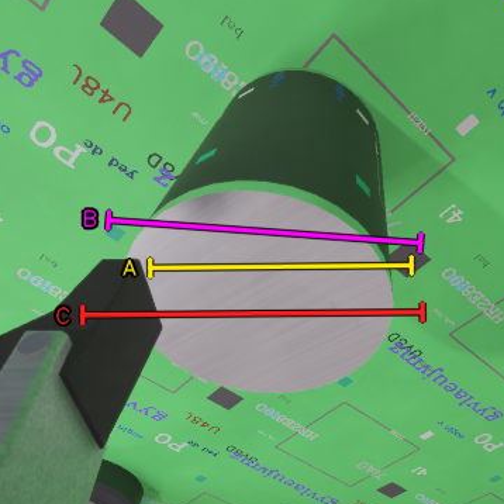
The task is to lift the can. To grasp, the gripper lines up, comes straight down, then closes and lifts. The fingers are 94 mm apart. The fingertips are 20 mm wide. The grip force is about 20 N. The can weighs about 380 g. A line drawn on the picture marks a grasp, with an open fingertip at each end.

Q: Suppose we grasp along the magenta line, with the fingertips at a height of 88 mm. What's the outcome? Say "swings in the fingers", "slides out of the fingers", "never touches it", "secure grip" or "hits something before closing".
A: secure grip
